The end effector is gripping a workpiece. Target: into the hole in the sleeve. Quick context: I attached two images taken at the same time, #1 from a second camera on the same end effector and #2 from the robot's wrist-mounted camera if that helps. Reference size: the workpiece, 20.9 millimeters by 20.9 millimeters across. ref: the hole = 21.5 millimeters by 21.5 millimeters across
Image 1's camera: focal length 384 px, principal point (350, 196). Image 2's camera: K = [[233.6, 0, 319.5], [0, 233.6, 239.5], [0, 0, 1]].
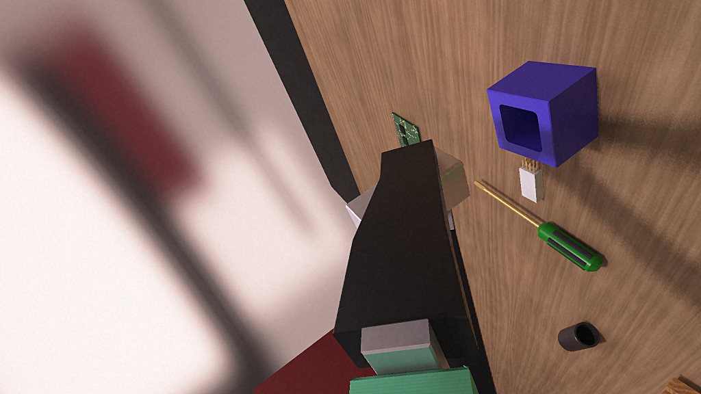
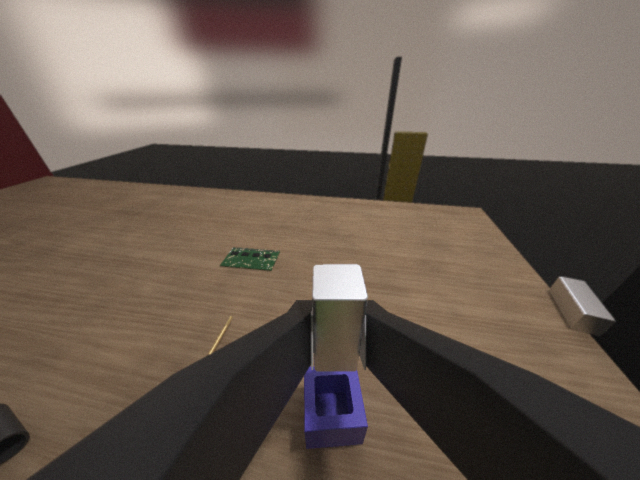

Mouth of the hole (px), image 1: (520, 128)
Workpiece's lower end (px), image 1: (451, 170)
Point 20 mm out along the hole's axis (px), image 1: (488, 151)
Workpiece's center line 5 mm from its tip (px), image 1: (443, 176)
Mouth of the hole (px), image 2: (332, 393)
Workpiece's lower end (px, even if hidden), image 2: (334, 351)
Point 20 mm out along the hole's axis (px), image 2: (334, 376)
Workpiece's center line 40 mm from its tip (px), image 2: (337, 296)
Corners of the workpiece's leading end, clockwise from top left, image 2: (315, 334), (352, 334), (356, 371), (315, 371)
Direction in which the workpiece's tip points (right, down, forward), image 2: [0.00, 0.84, 0.54]
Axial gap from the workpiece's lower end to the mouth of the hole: 38 mm
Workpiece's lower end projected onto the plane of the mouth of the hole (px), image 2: (332, 387)
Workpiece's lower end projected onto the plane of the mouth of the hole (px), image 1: (513, 125)
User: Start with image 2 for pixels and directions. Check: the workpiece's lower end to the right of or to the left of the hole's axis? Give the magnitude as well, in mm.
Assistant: 0 mm
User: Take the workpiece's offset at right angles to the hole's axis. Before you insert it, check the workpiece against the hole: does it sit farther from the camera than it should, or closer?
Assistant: Farther
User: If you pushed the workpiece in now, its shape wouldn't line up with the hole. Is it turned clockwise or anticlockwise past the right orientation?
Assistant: It's turned clockwise past it.
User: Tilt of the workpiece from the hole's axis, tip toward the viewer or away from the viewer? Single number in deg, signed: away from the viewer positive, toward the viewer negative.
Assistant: -1
